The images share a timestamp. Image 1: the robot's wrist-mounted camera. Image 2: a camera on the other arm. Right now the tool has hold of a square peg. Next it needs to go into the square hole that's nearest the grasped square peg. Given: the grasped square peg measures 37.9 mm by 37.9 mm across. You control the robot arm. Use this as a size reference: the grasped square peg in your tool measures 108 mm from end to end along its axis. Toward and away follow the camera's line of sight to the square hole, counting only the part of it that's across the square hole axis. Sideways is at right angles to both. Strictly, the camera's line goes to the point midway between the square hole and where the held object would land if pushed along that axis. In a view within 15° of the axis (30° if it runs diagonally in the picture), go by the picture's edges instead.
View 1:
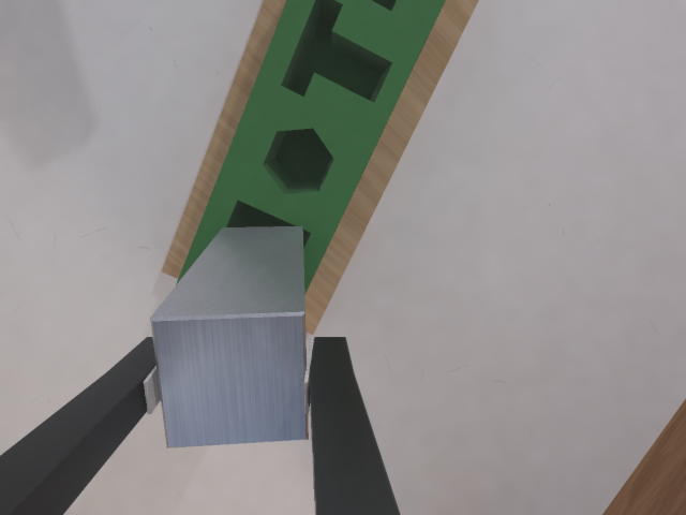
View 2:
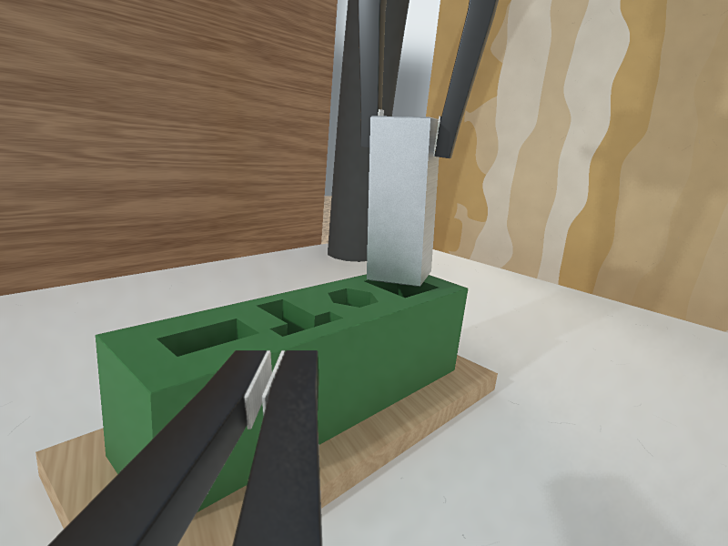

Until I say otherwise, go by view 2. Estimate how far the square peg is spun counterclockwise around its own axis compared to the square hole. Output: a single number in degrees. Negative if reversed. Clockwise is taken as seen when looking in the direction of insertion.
+25.3

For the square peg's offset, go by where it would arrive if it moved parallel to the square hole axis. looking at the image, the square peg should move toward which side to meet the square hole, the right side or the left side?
the right side

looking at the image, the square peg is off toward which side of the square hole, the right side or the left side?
the left side

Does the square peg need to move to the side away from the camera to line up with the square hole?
No
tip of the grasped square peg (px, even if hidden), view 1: [265, 264]
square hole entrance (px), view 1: [259, 251]
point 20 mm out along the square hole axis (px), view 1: [252, 263]
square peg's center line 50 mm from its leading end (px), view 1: [255, 301]
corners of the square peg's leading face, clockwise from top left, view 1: [224, 228], [301, 227], [303, 298], [229, 300]
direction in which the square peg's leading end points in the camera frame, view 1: [-0.09, -0.27, 0.96]
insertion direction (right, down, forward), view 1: [-0.02, -0.28, 0.96]
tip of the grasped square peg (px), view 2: [400, 276]
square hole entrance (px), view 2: [401, 284]
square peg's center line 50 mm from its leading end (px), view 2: [403, 206]
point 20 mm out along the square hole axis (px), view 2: [404, 257]
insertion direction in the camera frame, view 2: [-0.10, 0.95, 0.29]
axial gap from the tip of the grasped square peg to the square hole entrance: 4.1 mm
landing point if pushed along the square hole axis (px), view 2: [399, 281]
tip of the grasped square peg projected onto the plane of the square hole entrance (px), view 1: [266, 262]

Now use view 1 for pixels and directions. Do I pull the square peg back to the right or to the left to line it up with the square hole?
left

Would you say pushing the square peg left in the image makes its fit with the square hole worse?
No
